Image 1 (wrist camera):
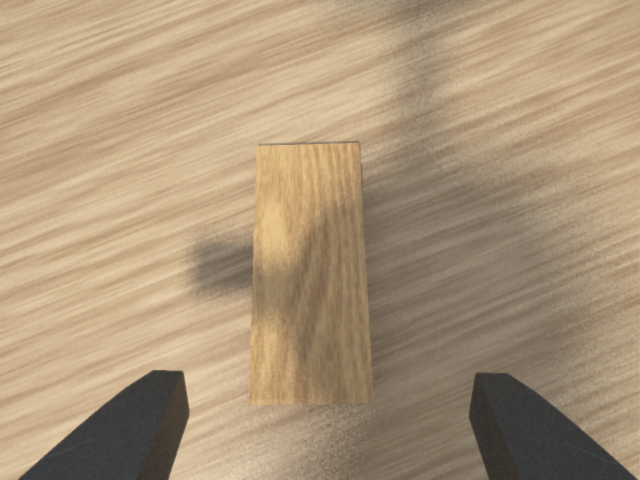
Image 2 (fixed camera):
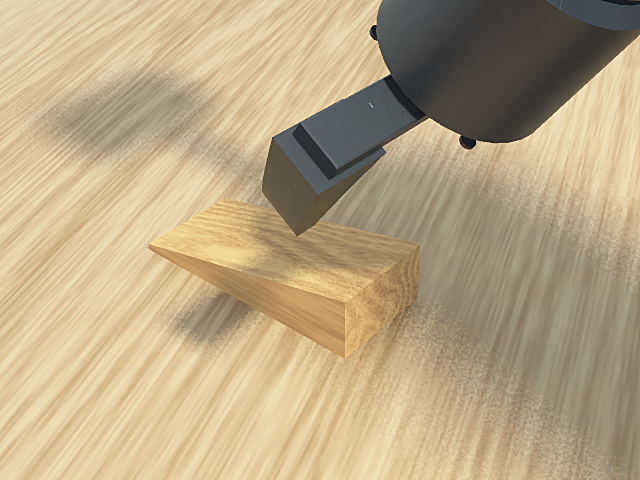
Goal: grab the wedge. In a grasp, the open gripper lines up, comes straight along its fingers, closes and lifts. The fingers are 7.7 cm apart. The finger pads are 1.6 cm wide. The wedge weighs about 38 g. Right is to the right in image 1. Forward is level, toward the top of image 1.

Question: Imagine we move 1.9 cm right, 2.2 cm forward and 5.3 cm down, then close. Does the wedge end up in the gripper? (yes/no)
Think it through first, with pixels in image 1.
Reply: Open fingertips: [277, 314] and [478, 315]
Their height above the table: 1.2 cm
Way in: a finger hits the wedge at [273, 359].
Answer: no
